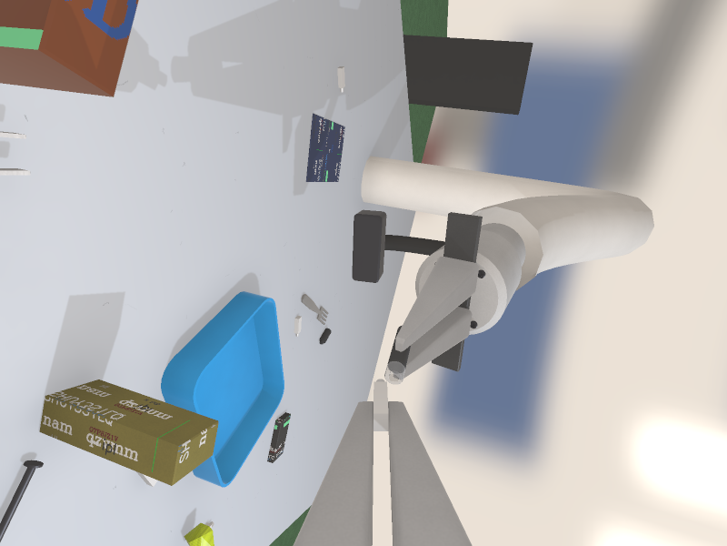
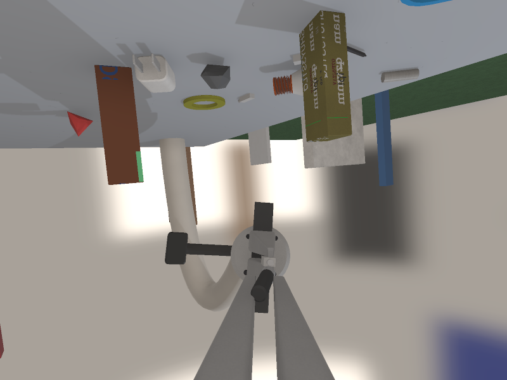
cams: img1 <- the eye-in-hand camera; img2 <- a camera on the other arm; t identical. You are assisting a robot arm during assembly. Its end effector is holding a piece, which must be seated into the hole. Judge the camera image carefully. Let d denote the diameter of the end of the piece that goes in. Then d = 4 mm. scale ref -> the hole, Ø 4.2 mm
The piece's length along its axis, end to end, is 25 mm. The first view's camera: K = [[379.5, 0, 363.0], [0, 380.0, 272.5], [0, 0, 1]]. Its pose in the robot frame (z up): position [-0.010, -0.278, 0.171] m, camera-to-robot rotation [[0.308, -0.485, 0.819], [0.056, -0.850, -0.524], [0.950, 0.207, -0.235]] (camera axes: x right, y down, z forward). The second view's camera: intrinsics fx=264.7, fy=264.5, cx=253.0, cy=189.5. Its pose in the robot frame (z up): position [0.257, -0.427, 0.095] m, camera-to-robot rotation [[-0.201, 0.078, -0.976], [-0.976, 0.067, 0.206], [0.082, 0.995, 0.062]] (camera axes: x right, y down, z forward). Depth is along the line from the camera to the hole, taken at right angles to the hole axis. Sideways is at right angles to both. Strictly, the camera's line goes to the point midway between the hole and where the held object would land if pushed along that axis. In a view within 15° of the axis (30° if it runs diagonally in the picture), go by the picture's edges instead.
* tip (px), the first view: (380, 382)
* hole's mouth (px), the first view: (393, 378)
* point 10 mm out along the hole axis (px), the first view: (388, 396)
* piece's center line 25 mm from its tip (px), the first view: (380, 421)
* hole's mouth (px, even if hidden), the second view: (268, 272)
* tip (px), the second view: (270, 262)
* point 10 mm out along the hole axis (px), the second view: (271, 267)
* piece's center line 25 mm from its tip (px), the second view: (266, 259)
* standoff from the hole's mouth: 3 mm
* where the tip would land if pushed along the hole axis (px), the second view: (269, 264)
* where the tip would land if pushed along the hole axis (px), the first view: (382, 377)
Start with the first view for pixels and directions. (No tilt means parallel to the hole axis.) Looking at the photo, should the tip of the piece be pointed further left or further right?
It should be pointed further right.
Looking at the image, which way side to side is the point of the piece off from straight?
Left
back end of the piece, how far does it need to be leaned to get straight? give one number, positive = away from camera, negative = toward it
+16.4°
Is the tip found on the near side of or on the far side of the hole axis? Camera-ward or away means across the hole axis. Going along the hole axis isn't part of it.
far side
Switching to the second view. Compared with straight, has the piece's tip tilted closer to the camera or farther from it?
Closer to the camera.
